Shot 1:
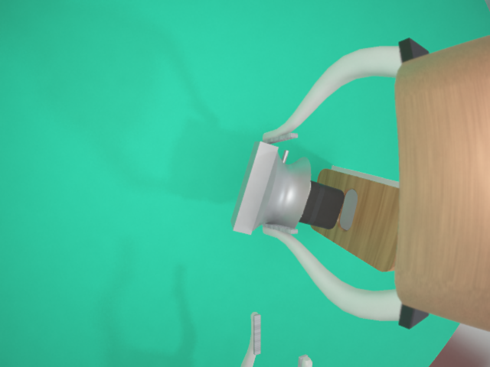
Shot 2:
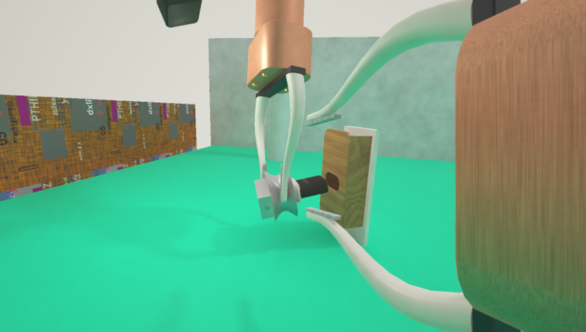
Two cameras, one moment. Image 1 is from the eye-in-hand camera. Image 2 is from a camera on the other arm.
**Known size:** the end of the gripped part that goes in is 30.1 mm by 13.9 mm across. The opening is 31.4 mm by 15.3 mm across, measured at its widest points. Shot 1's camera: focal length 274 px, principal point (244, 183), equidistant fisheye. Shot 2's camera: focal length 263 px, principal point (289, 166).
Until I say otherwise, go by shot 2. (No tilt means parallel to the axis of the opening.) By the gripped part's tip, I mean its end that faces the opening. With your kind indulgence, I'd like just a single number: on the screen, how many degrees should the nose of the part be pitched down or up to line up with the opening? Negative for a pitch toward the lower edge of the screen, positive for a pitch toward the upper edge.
-9.5°
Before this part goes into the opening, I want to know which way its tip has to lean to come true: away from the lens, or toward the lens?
Away from the lens
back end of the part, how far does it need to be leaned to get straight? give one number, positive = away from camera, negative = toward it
-10.7°
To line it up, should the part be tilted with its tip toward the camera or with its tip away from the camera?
Tilt it 10.7° with its tip away from the camera.
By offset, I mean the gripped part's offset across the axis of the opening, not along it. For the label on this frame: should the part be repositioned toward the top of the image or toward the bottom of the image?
Top
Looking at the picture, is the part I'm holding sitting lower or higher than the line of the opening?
lower
